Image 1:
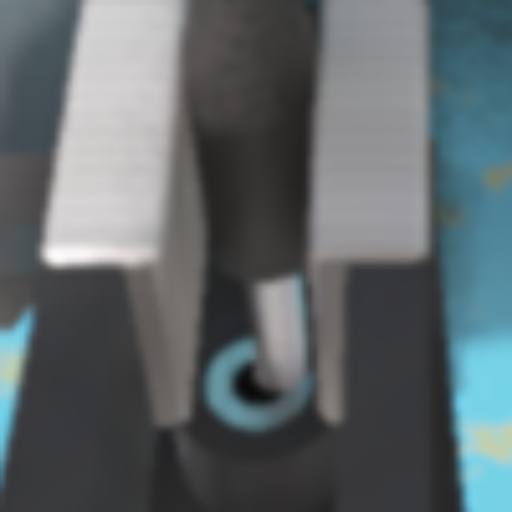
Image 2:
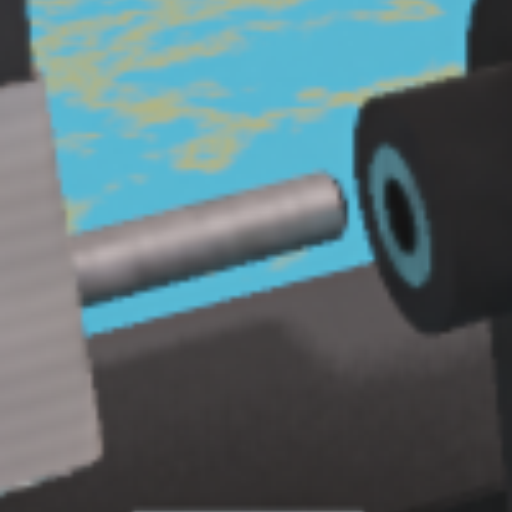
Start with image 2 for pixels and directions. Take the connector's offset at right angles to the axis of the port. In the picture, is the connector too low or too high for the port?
It's too high in the picture.
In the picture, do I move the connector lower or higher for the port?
Move it lower in the picture.
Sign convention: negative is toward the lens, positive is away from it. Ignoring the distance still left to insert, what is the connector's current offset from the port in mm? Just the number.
1.6
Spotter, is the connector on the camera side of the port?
No
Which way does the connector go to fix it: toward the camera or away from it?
Toward the camera, 1.6 mm.
